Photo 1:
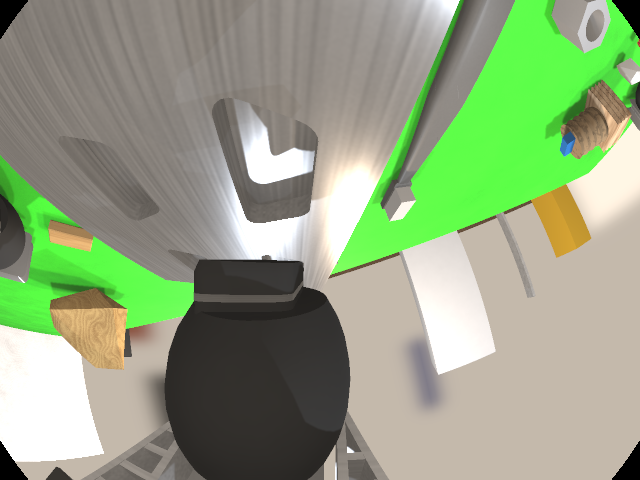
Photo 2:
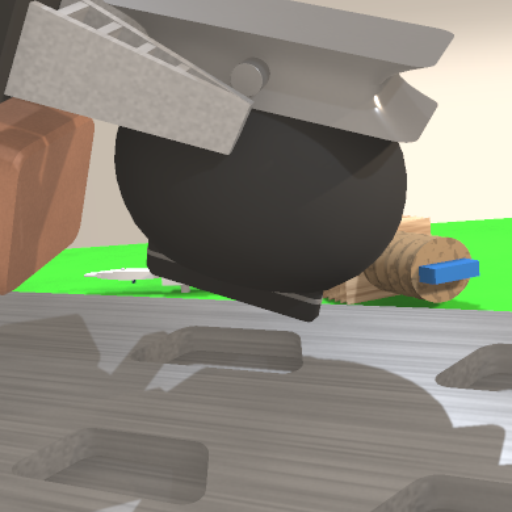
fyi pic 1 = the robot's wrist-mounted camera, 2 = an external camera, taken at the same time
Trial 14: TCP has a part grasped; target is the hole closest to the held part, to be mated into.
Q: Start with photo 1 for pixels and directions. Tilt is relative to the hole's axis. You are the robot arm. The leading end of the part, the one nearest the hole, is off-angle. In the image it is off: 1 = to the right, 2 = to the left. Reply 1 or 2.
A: 2
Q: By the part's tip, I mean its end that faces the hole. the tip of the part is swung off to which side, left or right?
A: left
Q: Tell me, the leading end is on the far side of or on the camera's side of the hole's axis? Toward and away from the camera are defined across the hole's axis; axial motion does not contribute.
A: far side
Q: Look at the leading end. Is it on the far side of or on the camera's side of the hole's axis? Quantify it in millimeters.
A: 6 mm to the far side
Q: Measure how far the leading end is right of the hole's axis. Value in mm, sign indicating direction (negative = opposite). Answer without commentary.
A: 1
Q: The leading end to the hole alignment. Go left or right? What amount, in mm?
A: 1 mm left
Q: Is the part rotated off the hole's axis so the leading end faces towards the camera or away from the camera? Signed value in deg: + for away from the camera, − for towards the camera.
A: -19
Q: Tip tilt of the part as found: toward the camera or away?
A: As found, the tip is tilted 19° toward the camera.
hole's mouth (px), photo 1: (271, 180)
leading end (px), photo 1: (267, 260)
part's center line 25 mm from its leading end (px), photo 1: (267, 375)
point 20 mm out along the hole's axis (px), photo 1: (260, 276)
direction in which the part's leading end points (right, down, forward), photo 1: [0.03, -1.00, 0.08]
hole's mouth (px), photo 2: (224, 347)
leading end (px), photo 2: (238, 283)
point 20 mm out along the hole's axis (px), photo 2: (205, 259)
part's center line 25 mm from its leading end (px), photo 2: (254, 170)
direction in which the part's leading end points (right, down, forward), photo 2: [-0.08, 0.88, 0.48]
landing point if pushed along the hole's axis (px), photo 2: (251, 349)
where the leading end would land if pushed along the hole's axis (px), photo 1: (273, 197)
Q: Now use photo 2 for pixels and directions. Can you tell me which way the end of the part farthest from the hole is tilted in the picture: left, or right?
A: Right
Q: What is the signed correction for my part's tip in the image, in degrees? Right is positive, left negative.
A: 17°
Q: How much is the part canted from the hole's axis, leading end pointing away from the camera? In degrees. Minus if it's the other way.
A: 10
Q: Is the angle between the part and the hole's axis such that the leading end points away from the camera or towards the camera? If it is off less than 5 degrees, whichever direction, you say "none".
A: away
